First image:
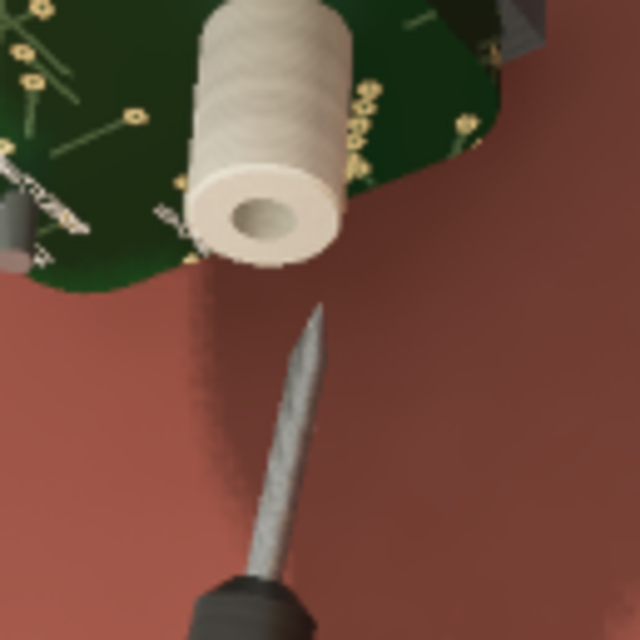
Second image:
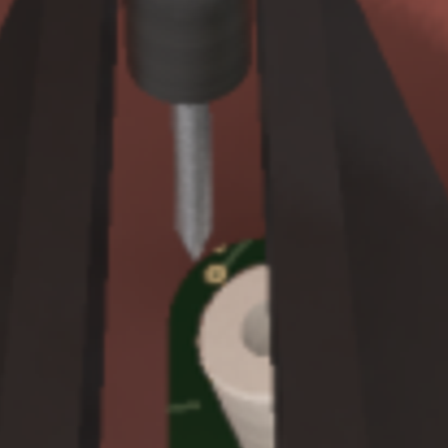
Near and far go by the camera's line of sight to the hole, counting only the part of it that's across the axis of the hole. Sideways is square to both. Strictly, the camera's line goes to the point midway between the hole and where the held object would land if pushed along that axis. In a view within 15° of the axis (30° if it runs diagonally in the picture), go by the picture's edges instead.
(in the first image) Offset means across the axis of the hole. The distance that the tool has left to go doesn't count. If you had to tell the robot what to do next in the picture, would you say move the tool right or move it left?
I'd say move it left.
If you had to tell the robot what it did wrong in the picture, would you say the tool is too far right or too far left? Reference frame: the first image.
I'd say it's too far right.
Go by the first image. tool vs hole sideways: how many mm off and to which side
4.5 mm, right
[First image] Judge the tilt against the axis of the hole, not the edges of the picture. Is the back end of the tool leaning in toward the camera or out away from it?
away
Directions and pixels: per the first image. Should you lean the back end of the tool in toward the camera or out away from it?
toward
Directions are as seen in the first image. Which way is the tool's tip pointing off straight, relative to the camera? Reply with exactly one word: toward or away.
toward
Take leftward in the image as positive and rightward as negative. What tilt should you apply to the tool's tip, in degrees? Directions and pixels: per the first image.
8°
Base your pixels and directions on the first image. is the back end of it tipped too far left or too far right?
left
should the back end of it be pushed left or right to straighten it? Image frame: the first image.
right
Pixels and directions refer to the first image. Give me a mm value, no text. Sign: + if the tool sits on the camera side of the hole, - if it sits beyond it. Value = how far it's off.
0.8
